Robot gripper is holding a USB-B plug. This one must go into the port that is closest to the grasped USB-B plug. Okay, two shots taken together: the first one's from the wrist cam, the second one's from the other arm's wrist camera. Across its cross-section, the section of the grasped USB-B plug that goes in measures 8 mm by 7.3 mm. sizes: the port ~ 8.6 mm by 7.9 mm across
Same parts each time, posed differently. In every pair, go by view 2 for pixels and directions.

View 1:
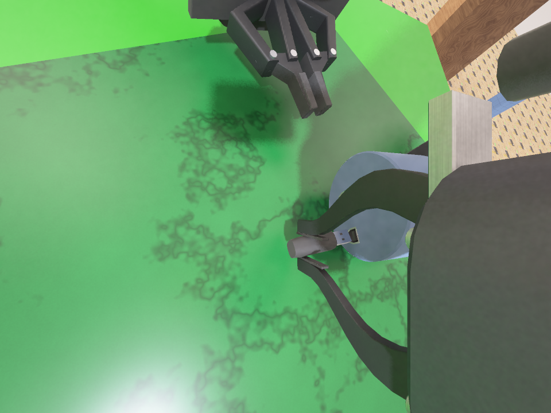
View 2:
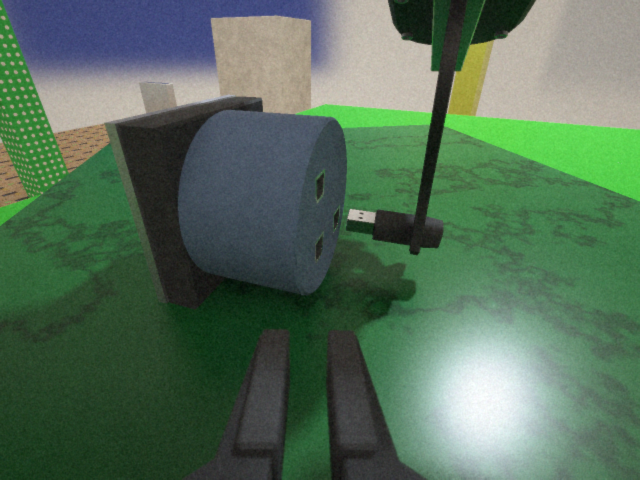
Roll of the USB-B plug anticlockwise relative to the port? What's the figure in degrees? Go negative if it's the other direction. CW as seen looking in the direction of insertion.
7.9
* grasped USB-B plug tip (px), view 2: (347, 220)

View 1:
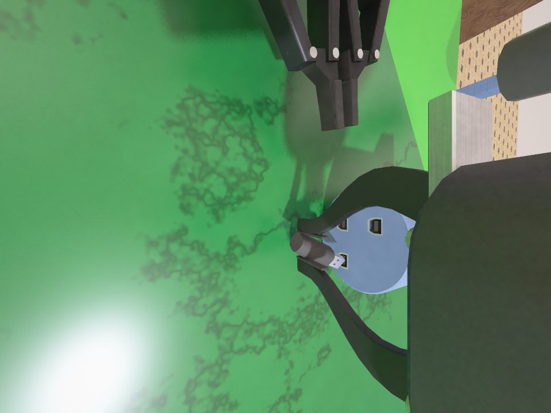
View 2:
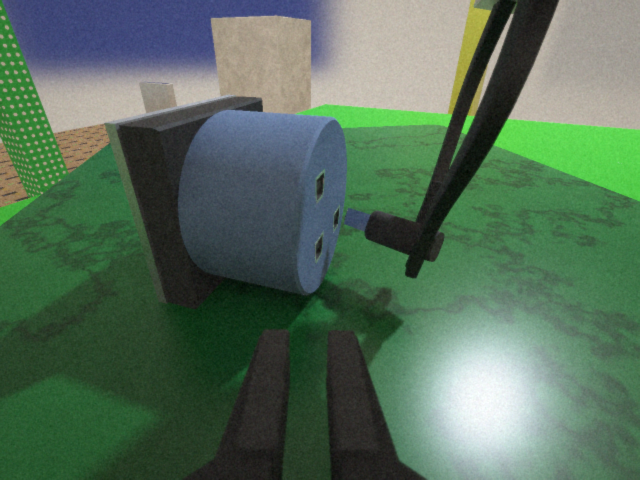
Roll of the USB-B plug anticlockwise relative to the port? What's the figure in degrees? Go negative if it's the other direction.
-31.2
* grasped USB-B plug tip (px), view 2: (349, 217)

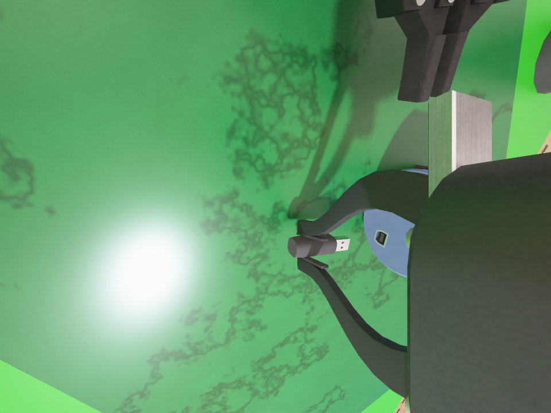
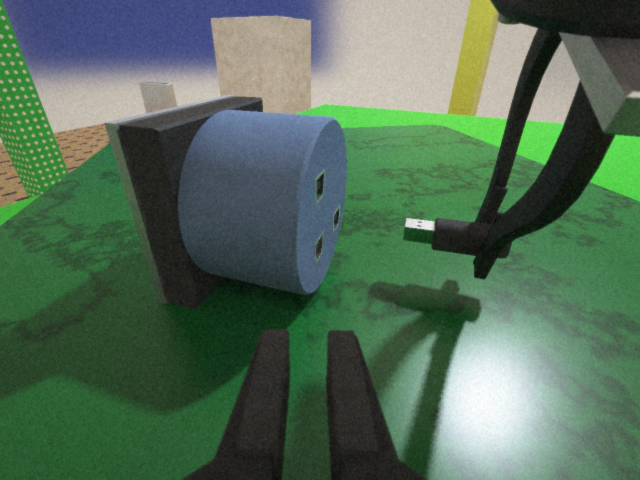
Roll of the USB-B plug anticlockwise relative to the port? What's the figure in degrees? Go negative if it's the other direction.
0.8
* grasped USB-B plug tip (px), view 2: (404, 229)

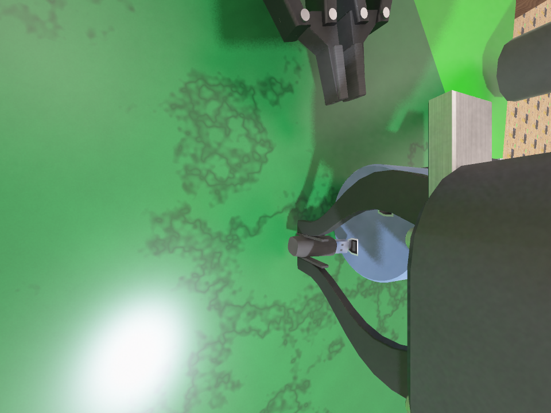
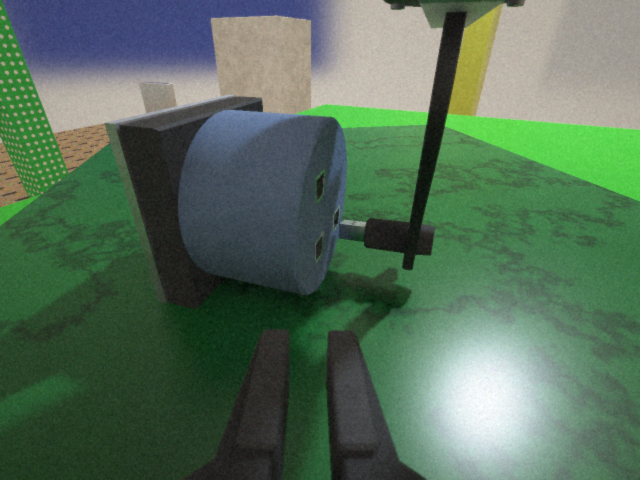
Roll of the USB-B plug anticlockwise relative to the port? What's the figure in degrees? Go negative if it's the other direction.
-12.8
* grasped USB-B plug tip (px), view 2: (341, 229)

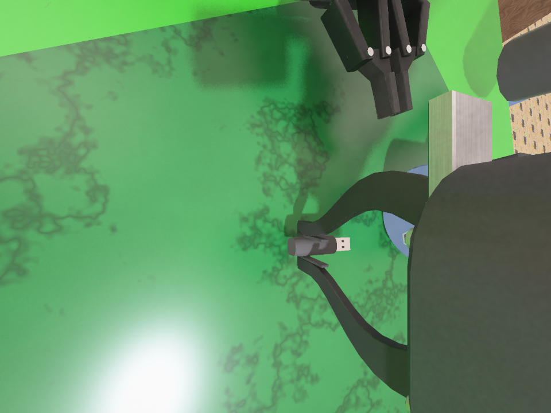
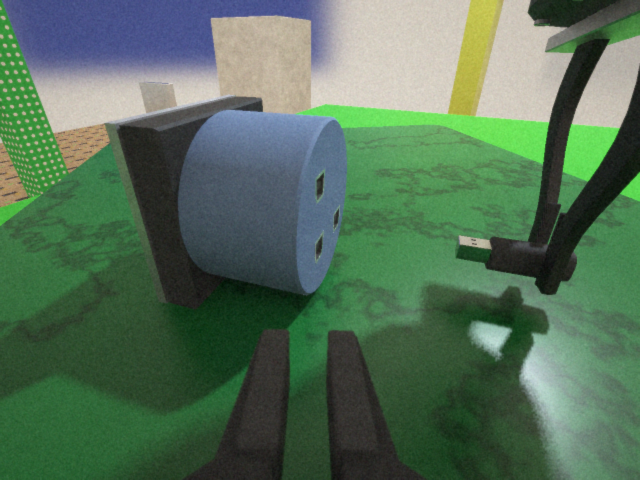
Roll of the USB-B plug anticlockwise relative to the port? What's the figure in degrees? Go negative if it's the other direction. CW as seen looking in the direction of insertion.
-2.3
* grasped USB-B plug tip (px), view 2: (456, 247)
